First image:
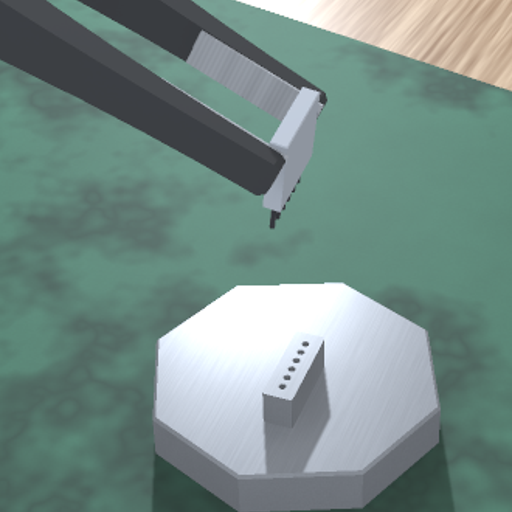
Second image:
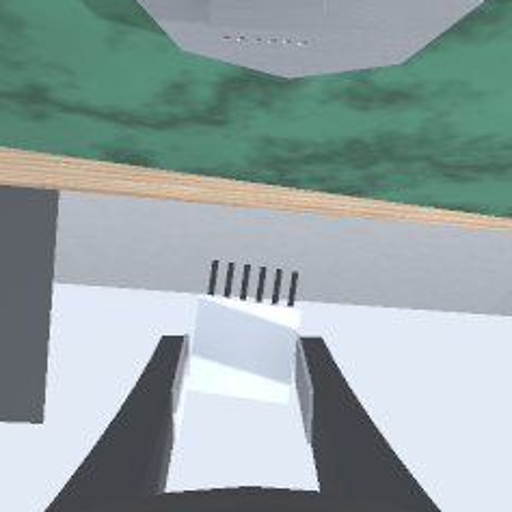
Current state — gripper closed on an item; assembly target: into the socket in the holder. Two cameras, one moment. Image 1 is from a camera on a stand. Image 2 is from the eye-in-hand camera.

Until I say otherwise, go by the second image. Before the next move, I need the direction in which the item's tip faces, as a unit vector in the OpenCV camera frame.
[0.14, -0.99, -0.05]

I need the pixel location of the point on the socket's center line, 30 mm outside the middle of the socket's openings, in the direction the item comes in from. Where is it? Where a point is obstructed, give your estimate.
(258, 169)

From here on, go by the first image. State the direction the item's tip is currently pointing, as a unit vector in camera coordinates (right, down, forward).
[-0.08, 0.72, 0.69]

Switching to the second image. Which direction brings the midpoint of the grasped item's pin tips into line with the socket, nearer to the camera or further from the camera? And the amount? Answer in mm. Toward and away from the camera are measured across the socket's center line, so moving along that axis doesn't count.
2 mm further

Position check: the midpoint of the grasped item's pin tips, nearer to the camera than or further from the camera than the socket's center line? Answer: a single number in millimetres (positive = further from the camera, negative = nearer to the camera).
-2

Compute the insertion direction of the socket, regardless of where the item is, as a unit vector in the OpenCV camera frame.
[0.04, -1.00, 0.09]

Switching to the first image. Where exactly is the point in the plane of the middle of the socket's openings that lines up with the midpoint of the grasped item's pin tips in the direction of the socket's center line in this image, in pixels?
(288, 362)

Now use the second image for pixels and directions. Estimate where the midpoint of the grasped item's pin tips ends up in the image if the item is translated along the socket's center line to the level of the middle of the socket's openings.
(266, 36)

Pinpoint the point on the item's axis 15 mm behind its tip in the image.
(246, 334)

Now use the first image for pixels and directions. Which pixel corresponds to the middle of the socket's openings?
(294, 364)

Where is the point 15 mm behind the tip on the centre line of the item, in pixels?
(290, 159)

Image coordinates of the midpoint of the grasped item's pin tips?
(284, 204)

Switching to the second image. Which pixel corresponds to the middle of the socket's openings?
(264, 40)

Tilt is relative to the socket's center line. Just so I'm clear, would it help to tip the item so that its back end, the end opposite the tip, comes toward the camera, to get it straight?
Yes

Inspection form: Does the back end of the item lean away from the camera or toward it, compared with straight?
The back end leans 8° away from the camera.

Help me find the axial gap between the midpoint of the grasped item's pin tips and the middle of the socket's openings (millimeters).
52

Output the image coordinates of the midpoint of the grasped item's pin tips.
(255, 266)
